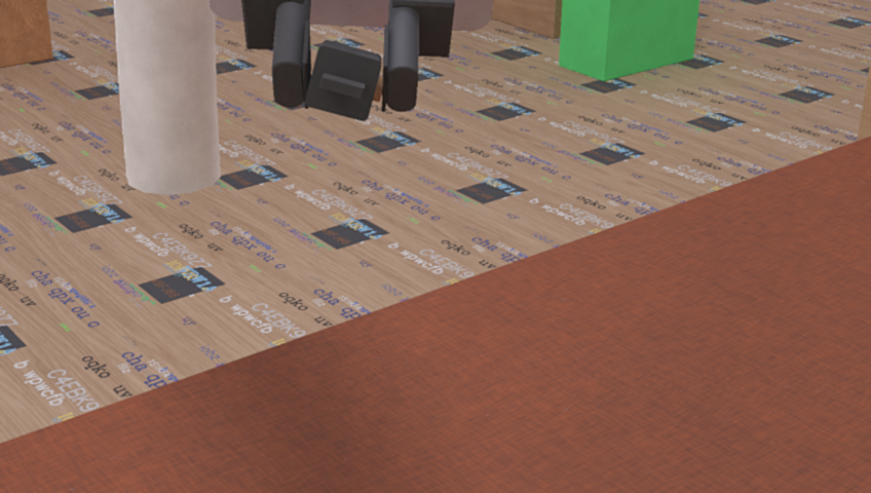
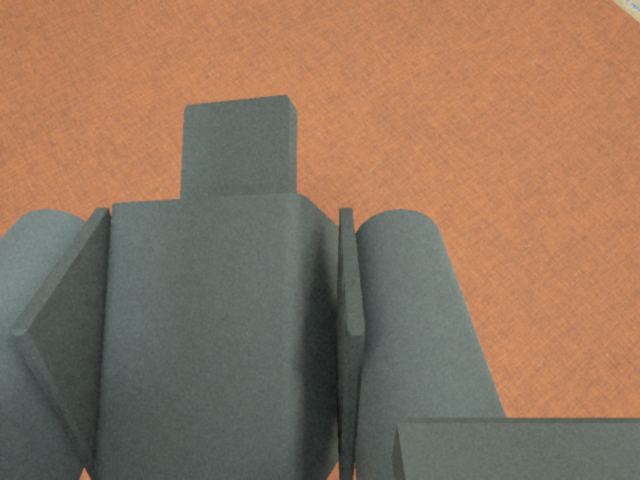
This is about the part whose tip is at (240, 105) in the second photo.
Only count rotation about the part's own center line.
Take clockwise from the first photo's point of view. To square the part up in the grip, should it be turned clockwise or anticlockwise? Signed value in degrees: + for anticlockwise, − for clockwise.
13
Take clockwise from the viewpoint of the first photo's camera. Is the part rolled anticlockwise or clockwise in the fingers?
clockwise
